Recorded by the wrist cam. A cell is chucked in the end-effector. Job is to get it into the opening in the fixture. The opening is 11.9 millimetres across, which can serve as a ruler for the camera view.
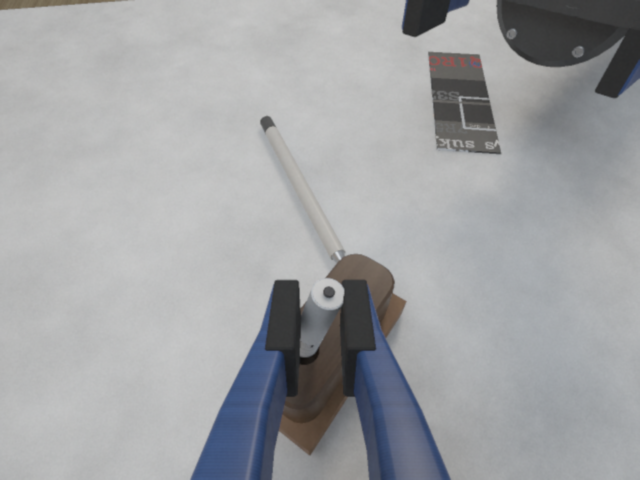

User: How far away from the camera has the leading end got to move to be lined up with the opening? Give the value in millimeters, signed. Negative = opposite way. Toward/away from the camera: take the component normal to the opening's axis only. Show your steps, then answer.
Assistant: Leading end at (304, 343), opening at (304, 349)
Gap along the axis ≈ 3.0 mm
Pushed straight in, it lands at (304, 346)
Its miss has a component of 3.3 px away from the camera
Scale that way ≈ 2.47 px/mm
Offset = 3.3 / 2.47 = 1.3 mm
=> -1.3
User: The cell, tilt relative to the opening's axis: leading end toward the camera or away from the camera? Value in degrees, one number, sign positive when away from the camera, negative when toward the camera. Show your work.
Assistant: Leading end at (304, 343)
30 mm back along its center line: (319, 312)
If it were straight, that would be at (301, 311)
The difference has a component of 2.4 px toward the camera
At about 2.83 px/mm, that's 2.4 / 2.83 = 0.8 mm
Its top leans asin(0.8 / 30) = 2° that way, so its leading end points away from the camera
=> 2
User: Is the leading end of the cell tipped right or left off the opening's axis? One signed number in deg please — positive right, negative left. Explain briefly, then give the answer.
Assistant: Leading end at (304, 343)
30 mm back along its center line: (319, 312)
If it were straight, that would be at (301, 311)
The difference has a component of 17.9 px right
At about 3.08 px/mm, that's 17.9 / 3.08 = 5.8 mm
Its top leans asin(5.8 / 30) = 11° that way, so its leading end points left
=> -11
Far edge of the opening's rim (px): (303, 335)
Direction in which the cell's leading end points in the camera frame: [-0.20, 0.54, 0.82]
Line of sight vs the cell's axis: 22°
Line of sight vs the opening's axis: 19°
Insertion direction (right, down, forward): [0.00, 0.56, 0.83]
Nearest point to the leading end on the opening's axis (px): (304, 347)
